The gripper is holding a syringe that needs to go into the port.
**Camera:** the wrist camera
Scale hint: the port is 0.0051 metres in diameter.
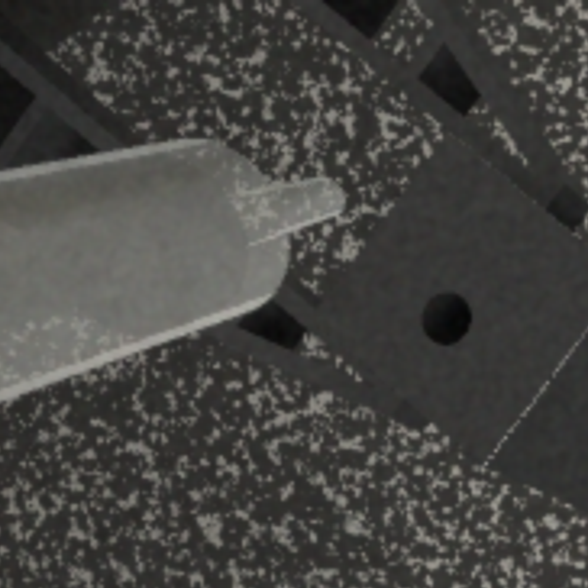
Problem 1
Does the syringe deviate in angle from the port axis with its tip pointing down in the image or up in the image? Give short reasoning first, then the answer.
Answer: Tip at (326, 196)
30 mm back along its center line: (115, 253)
If it were straight, that would be at (77, 34)
The difference has a component of 203.2 px down in the image
At about 15.71 px/mm, that's 203.2 / 15.71 = 12.9 mm
Its tail end leans asin(12.9 / 30) = 25° that way, so its tip points up in the image
Answer: up

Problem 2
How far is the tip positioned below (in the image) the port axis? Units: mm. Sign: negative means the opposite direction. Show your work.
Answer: Tip at (326, 196), port at (446, 318)
Gap along the axis ≈ 28.5 mm
Pushed straight in, it lands at (483, 298)
Its miss has a component of 18.1 px up in the image
Scale that way ≈ 10.49 px/mm
Offset = 18.1 / 10.49 = 1.7 mm
Answer: -1.7

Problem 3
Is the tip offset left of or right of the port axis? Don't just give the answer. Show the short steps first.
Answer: Tip at (326, 196), port at (446, 318)
Gap along the axis ≈ 28.5 mm
Pushed straight in, it lands at (483, 298)
Its miss has a component of 36.8 px right
Scale that way ≈ 9.83 px/mm
Offset = 36.8 / 9.83 = 3.7 mm
Answer: right

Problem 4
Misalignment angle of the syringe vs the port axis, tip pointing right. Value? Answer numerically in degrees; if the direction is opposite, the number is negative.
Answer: -1
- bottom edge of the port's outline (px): (446, 345)
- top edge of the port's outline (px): (446, 292)
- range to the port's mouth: 18.3 cm
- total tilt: 26 deg
